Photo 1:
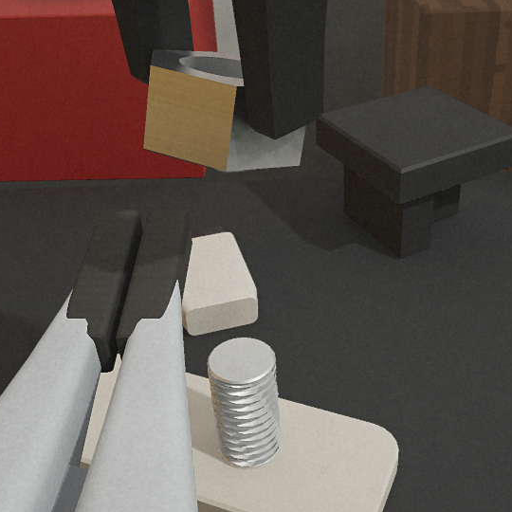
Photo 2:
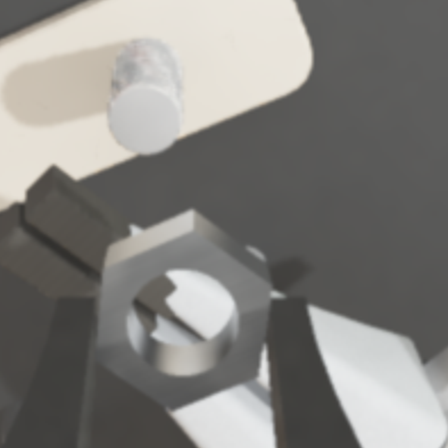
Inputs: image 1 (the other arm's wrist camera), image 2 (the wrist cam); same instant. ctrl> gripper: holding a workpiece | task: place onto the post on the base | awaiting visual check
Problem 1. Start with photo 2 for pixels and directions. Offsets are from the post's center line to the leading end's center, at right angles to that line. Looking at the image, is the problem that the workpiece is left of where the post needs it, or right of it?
It's right of it.
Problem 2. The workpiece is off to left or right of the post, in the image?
Right
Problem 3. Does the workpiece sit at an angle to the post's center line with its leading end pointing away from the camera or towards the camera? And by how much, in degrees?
Away, 15°
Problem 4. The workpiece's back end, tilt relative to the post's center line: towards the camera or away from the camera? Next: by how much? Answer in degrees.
Towards, 15°
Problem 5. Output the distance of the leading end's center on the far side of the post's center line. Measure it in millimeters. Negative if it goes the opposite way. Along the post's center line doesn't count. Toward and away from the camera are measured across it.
5.4
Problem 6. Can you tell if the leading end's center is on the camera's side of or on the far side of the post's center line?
Far side
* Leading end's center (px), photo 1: [220, 146]
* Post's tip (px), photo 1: [241, 358]
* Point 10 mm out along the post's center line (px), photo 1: [237, 324]
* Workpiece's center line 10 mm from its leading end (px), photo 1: [227, 88]
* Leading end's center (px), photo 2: [182, 297]
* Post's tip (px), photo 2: [144, 121]
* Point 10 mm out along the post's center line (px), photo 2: [143, 141]
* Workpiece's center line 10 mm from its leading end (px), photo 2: [182, 316]
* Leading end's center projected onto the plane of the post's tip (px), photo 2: [182, 146]
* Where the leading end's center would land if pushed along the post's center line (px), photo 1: [244, 388]
